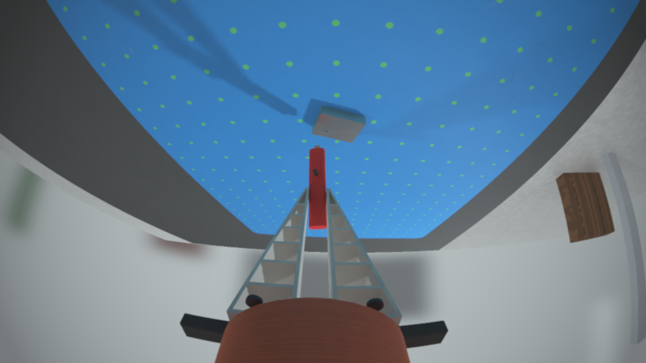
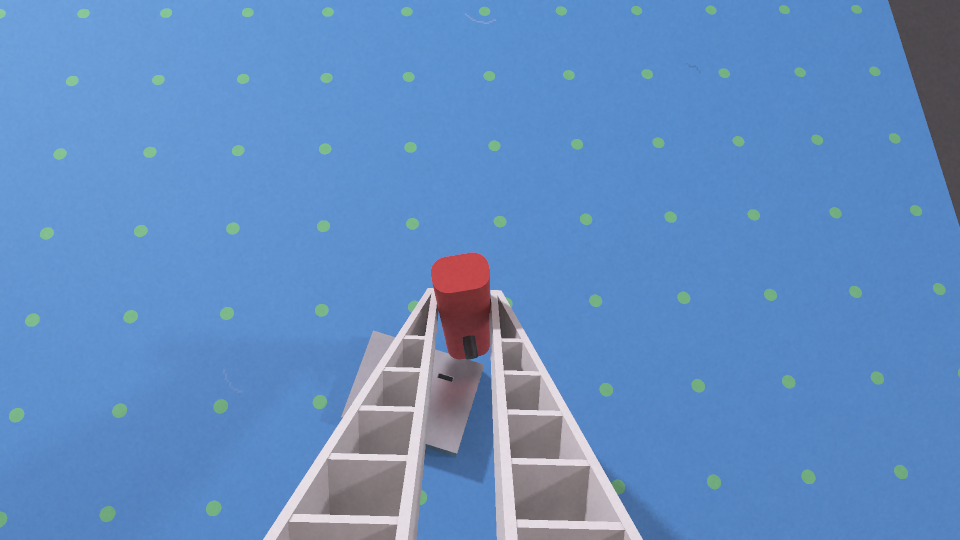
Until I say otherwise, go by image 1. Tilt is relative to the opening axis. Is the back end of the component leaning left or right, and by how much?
Right, 3.9°
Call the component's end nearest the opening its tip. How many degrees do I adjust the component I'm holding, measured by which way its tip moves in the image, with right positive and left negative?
3.9°
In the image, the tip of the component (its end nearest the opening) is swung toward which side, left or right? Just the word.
left
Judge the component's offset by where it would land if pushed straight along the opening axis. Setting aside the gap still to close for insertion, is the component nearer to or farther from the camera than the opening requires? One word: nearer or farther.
farther
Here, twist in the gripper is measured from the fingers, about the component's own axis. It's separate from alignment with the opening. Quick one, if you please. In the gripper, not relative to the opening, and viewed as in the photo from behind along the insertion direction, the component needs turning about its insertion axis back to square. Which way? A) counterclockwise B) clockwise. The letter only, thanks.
B
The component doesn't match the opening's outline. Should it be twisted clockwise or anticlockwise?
clockwise
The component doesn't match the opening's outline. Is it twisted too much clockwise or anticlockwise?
anticlockwise
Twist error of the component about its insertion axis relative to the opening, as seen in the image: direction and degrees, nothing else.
counterclockwise 26.5°
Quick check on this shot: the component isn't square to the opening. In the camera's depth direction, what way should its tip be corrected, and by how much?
Toward the camera, 2.8°
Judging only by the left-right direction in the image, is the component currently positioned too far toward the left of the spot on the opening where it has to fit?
Yes
